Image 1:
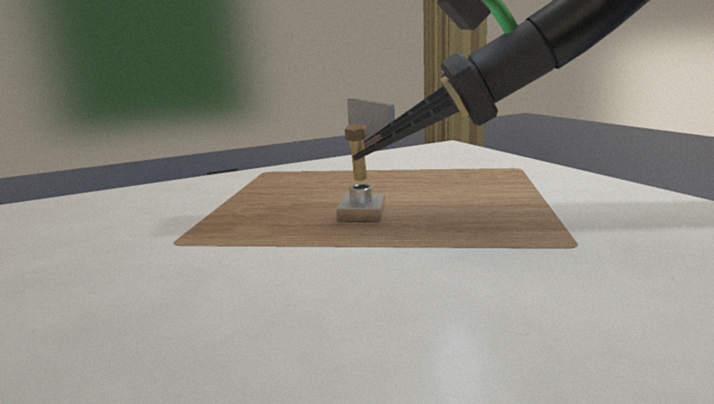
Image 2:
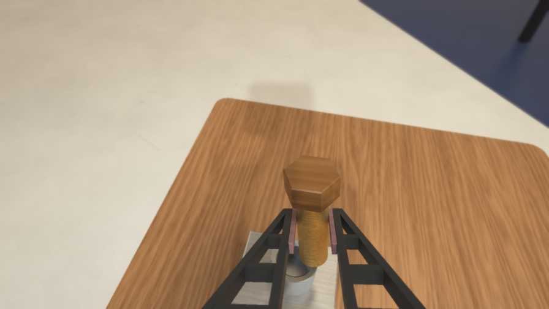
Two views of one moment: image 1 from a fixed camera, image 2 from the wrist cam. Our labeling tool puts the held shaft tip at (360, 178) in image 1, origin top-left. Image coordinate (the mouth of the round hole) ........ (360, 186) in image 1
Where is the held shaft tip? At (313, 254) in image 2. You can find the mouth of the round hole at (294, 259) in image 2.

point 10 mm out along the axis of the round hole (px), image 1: (360, 177)
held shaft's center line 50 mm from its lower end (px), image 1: (355, 133)
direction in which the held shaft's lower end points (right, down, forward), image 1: [0.10, 0.90, 0.42]
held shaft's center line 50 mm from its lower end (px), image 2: (311, 185)
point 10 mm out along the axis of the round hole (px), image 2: (296, 249)
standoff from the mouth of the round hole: 0.70 cm
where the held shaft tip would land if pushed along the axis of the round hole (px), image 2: (311, 261)
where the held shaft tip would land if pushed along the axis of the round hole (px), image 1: (360, 184)
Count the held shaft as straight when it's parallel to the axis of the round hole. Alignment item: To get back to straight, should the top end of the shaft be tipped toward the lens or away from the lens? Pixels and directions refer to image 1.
The top end should be tipped 8° away from the lens.
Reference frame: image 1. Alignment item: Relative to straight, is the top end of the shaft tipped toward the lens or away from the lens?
The top end is tipped 8° toward the lens.
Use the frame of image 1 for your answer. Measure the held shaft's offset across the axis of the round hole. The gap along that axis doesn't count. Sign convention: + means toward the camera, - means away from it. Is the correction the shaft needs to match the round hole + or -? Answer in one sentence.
The correction is +.
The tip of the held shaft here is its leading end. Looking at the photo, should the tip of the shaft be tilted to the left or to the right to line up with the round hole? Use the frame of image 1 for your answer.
To the left.
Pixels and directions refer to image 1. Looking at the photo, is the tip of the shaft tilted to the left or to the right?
To the right.
